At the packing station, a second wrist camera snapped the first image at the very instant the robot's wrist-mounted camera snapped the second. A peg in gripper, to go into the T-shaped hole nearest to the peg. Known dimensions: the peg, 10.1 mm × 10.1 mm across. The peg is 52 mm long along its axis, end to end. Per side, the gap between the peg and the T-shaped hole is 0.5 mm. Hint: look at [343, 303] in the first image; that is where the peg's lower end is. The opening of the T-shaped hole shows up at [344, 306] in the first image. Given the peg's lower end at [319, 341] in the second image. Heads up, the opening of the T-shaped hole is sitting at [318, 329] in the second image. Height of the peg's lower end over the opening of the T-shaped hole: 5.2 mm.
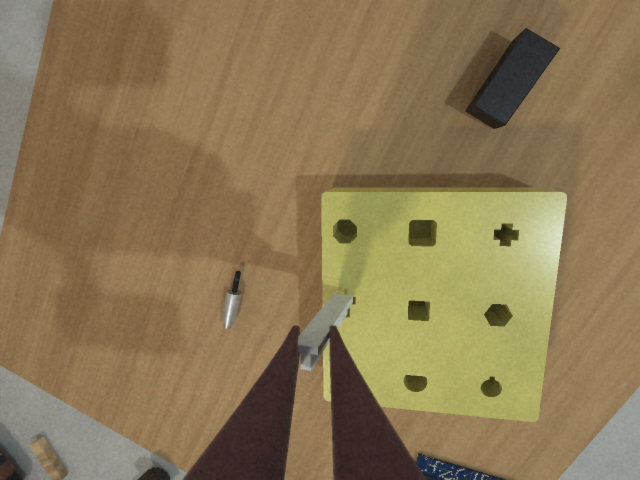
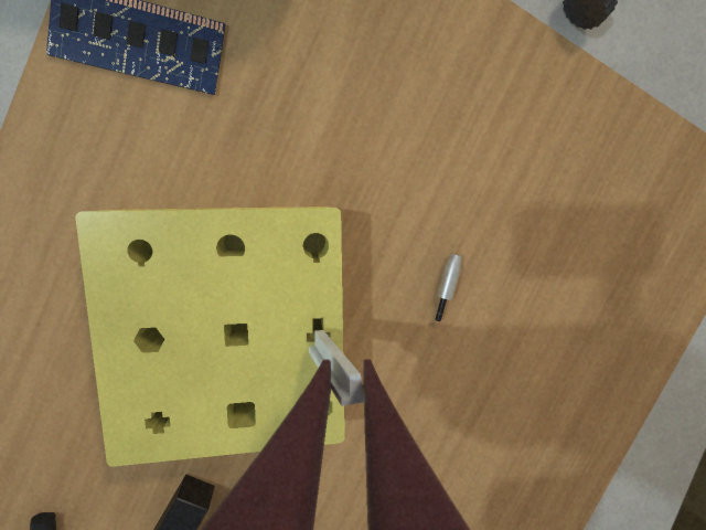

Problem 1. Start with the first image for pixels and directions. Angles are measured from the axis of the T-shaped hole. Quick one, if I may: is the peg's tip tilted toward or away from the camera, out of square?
Toward

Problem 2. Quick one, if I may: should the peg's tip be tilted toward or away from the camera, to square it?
Away

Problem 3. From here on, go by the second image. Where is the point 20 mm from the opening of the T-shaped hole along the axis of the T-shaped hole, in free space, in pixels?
[321, 345]

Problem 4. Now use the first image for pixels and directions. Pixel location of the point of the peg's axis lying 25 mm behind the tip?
[328, 325]

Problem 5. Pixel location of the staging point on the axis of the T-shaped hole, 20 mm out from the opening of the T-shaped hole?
[340, 323]

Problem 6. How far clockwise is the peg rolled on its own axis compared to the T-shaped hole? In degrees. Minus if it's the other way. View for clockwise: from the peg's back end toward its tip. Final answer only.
0

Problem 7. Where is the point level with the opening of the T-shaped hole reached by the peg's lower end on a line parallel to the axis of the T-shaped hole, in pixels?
[344, 300]

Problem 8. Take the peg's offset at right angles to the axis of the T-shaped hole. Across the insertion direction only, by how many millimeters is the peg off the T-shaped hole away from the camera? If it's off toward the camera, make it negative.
-3 mm

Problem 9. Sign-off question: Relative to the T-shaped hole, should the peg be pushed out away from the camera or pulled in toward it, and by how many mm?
Out away from the camera, 3 mm

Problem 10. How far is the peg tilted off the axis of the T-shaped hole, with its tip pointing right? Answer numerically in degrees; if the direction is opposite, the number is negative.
9

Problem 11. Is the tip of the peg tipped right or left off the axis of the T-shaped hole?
right

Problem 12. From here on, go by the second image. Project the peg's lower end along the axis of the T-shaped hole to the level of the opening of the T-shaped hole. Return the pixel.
[318, 337]

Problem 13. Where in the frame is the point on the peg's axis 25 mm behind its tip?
[333, 360]

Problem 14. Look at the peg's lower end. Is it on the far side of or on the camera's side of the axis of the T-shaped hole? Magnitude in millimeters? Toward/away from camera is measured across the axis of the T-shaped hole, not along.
4 mm to the far side
